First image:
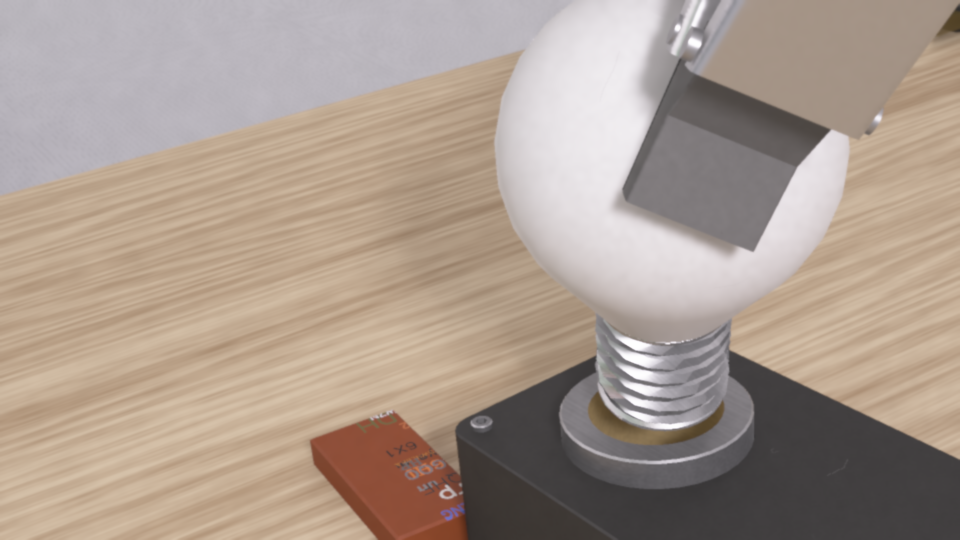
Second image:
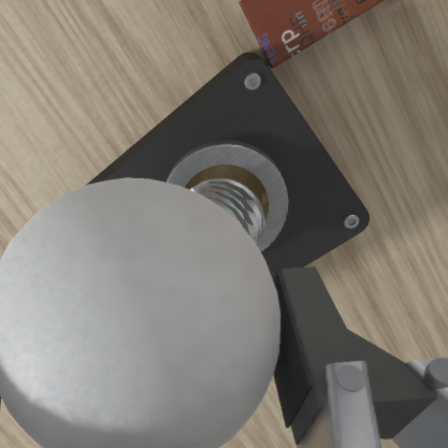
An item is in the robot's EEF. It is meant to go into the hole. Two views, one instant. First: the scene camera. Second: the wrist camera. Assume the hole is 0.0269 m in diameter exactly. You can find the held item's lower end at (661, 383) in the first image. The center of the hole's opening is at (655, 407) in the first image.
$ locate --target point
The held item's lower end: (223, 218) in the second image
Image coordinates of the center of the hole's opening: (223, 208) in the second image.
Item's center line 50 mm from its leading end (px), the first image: (667, 192)

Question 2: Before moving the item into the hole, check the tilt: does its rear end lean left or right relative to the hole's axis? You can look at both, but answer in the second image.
Left

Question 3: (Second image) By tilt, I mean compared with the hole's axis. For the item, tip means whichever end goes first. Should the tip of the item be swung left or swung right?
It should be swung left.
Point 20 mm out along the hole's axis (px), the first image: (651, 318)
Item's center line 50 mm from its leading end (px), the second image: (152, 300)

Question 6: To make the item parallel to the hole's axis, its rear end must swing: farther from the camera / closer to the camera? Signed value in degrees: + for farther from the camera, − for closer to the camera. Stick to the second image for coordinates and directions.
-1

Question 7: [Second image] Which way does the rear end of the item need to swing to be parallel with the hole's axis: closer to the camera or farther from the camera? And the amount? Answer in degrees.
Closer, 1°
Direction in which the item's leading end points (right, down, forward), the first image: [0.06, 0.71, 0.70]

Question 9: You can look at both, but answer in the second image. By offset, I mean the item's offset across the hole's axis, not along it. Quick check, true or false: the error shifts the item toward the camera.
False

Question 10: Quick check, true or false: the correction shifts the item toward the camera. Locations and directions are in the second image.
True
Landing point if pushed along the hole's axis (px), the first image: (662, 406)
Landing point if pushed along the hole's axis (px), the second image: (223, 212)
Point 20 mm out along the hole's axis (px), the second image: (223, 233)
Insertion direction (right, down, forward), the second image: [0.14, -0.46, 0.87]
